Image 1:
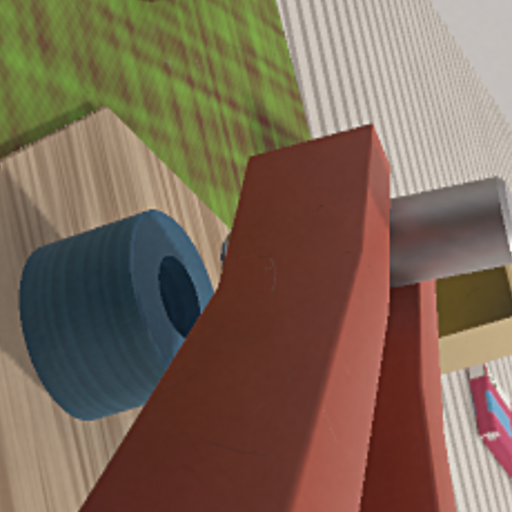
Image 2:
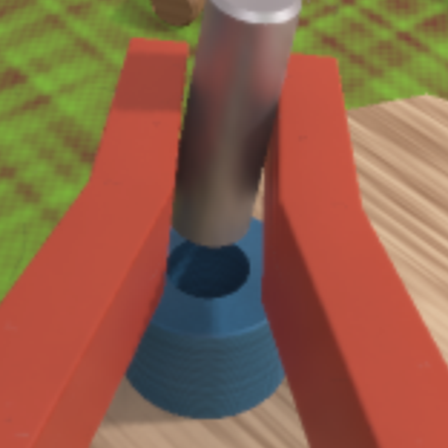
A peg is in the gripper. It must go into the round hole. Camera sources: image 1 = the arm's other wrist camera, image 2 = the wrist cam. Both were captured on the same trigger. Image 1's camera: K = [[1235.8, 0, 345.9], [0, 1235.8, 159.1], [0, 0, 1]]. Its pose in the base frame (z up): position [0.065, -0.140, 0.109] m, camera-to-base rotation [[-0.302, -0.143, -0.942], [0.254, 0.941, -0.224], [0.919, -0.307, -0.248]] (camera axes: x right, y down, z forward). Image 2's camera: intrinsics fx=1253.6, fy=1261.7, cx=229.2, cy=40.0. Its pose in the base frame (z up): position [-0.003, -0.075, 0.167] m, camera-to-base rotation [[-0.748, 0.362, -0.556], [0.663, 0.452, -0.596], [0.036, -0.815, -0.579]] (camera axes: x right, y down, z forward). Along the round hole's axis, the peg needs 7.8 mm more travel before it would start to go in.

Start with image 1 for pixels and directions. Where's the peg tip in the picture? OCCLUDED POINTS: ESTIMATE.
(233, 275)
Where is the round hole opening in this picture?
(180, 297)
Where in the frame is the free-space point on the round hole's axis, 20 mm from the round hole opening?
(319, 253)
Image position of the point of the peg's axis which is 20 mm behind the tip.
(382, 244)
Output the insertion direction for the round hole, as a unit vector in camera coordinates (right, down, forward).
[-0.92, 0.31, 0.25]
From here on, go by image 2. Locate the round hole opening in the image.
(208, 266)
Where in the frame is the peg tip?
(207, 220)
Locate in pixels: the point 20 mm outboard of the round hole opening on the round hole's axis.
(212, 153)
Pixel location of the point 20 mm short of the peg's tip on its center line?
(232, 103)
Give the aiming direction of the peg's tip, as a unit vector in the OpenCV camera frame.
[-0.16, 0.80, 0.57]
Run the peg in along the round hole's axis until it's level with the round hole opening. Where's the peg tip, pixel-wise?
(206, 263)
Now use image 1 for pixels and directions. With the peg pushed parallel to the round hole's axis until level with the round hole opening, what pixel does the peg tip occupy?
(179, 292)
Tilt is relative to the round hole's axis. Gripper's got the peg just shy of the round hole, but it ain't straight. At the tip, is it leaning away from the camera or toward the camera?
Toward
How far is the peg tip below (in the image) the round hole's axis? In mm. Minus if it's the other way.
-0.6
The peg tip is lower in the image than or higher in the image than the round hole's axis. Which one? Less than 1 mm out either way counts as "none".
none
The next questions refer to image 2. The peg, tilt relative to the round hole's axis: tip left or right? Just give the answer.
Left
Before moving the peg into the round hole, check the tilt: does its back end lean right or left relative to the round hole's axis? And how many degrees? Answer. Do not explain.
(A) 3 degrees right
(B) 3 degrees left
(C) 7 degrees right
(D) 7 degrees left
C
